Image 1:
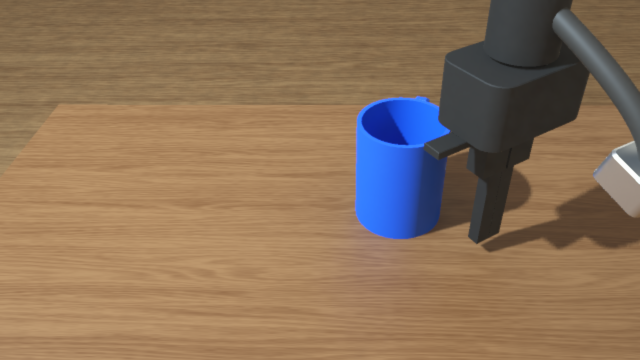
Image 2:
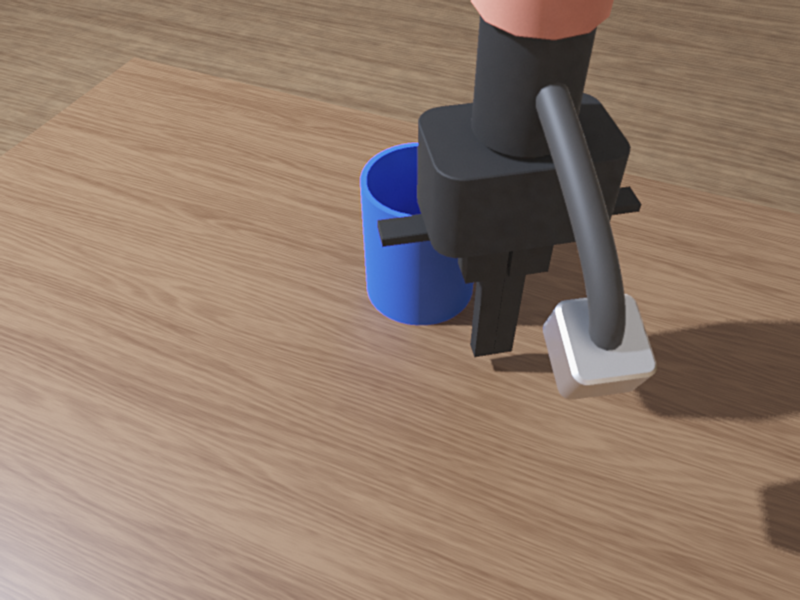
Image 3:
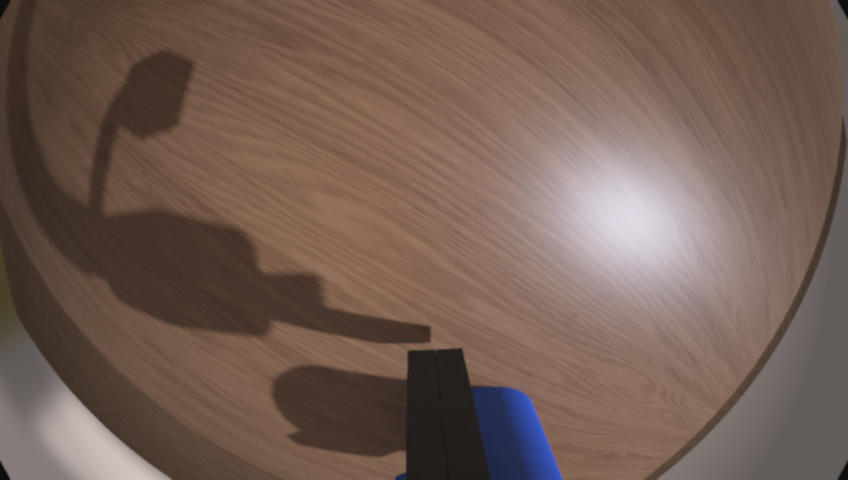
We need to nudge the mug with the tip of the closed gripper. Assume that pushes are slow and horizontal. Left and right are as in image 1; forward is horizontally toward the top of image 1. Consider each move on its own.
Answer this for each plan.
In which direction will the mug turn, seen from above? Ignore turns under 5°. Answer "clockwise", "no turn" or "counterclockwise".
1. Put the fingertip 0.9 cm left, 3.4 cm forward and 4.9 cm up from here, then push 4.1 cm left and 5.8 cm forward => counterclockwise
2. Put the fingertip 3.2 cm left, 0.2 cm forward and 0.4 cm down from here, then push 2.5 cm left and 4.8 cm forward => no turn
